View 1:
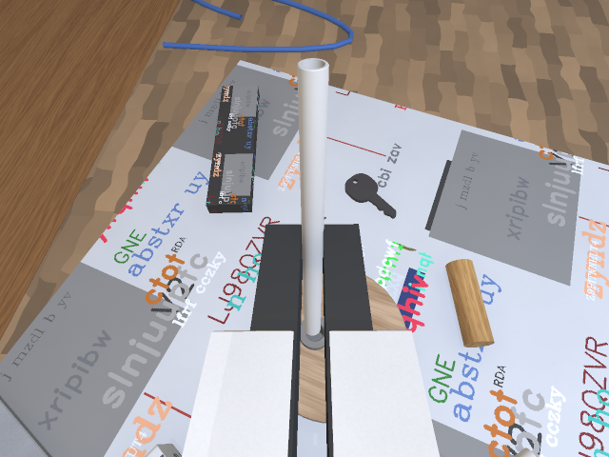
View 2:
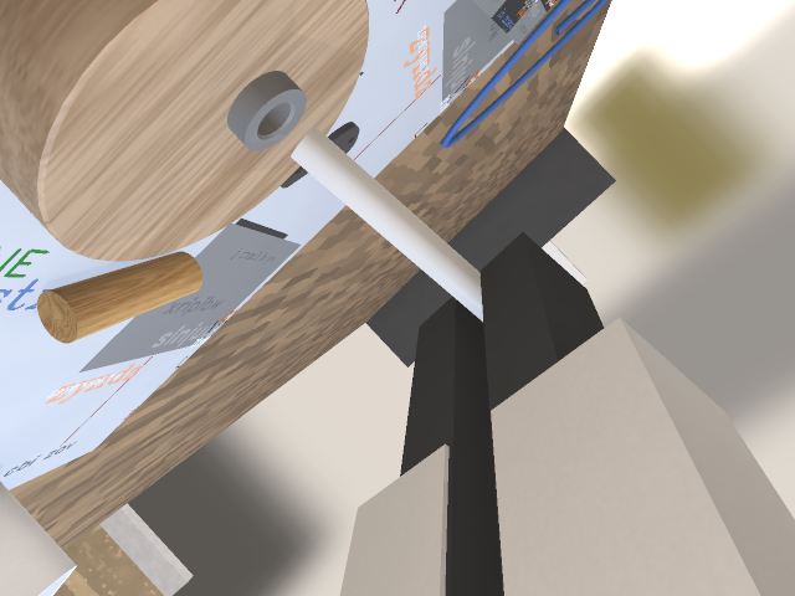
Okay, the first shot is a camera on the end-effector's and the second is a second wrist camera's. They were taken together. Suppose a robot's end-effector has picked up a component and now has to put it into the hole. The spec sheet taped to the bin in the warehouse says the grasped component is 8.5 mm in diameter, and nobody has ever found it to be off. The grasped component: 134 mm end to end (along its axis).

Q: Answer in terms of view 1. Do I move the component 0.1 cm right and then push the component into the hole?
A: No. Tilt the component's rear end 16 deg down in the image, pivoting on its tip. Then make that move, and slide it straight in.
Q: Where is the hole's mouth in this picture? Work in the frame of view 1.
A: [314, 331]
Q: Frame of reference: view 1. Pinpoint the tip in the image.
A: [312, 328]
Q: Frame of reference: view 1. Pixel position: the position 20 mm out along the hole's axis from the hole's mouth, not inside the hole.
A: [314, 321]
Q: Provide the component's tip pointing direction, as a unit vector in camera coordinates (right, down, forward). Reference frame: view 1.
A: [-0.01, 0.72, 0.70]
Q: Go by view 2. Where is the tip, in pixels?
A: [303, 142]
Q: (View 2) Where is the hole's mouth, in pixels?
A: [276, 121]
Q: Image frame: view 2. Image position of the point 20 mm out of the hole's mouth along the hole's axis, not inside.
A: [338, 186]
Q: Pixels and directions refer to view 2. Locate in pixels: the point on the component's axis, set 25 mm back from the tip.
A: [390, 218]
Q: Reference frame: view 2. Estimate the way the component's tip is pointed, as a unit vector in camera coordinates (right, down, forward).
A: [-0.75, -0.62, -0.23]
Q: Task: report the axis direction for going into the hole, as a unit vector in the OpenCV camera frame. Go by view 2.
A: [-0.69, -0.73, 0.03]
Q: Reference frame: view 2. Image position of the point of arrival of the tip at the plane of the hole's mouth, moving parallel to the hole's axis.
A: [279, 116]
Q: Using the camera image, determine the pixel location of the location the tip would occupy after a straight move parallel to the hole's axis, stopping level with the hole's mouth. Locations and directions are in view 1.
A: [312, 331]
